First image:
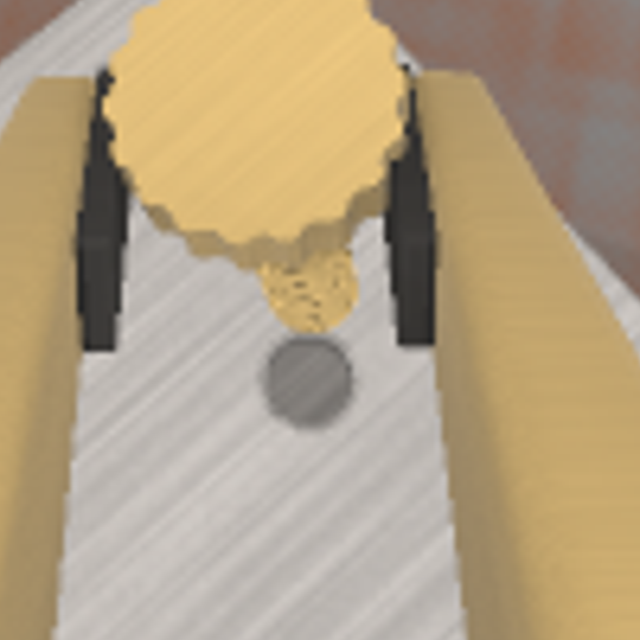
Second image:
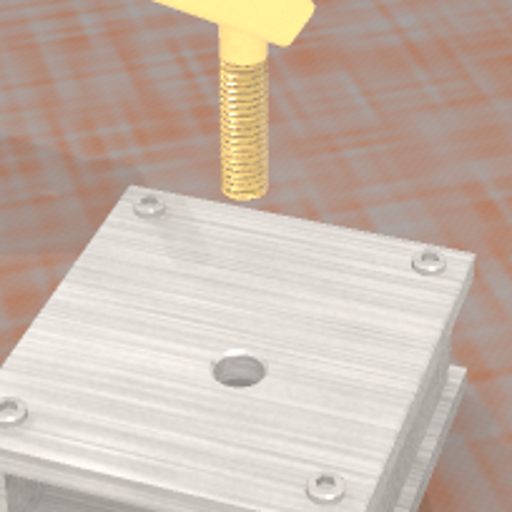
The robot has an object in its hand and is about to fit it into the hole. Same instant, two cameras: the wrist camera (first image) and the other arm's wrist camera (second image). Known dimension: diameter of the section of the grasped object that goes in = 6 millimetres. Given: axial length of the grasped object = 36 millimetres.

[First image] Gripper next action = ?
Tilt the object's top 5.7° right and 3.2° down in the image, pivoting on its bottom. Move the object 1 mm down in the image. Then push it straight in.
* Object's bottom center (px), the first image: (312, 289)
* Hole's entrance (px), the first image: (309, 379)
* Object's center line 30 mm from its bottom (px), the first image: (266, 136)
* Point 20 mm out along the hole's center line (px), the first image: (316, 332)
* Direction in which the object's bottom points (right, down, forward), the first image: [0.11, 0.44, 0.89]
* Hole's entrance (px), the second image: (239, 368)
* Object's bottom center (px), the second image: (244, 189)
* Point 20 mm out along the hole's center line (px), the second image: (237, 248)
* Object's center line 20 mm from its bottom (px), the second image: (243, 44)
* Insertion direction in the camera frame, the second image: [0.00, 0.82, 0.58]
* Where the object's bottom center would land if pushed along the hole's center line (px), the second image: (245, 363)
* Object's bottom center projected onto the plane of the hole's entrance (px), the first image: (303, 362)
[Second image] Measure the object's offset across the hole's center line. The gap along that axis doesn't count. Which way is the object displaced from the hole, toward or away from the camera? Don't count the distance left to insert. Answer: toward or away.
away
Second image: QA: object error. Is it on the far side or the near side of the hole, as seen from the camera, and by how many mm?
Far side, 1 mm
